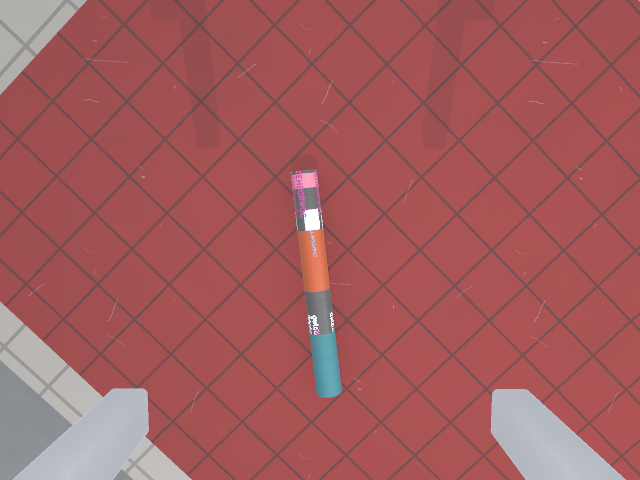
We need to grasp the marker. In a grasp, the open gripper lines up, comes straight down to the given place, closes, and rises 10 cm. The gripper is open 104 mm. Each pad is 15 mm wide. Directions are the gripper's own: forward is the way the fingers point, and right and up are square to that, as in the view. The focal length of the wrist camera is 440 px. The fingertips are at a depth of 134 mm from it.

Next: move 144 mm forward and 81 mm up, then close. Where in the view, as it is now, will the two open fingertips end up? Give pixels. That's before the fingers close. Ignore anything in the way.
[235, 172] and [404, 172]

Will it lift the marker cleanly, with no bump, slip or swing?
Yes.

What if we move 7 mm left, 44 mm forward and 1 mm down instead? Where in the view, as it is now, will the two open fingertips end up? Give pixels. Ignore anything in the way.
[173, 361] and [430, 362]

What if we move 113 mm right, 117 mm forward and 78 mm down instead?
[423, 443] and [601, 444]

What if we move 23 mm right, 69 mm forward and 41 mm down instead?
[257, 424] and [478, 424]

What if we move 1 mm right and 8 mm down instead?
[151, 436] and [490, 437]
